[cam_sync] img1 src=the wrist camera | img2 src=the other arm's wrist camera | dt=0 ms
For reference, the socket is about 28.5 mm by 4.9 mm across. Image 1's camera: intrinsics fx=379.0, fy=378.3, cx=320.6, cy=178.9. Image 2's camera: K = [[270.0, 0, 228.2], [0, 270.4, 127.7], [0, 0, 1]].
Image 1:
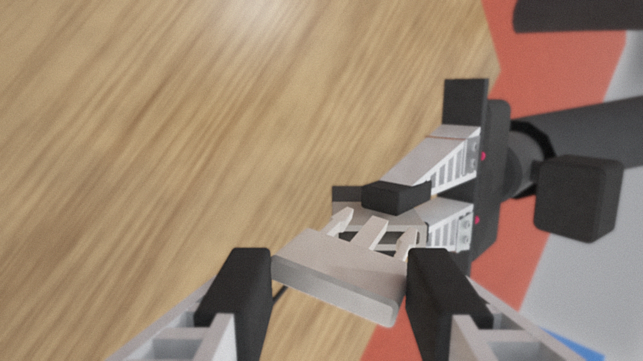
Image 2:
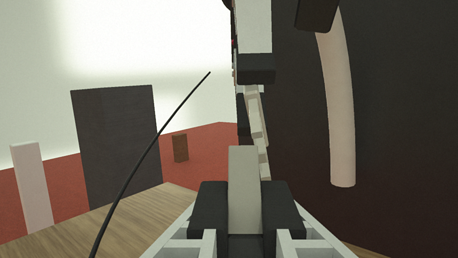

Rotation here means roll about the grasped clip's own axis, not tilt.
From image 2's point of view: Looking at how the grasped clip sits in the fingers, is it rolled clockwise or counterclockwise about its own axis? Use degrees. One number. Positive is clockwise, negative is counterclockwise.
-11

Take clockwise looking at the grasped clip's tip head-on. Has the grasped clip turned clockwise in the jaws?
no

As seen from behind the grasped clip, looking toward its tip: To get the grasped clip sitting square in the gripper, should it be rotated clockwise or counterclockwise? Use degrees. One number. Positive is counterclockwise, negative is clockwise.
11
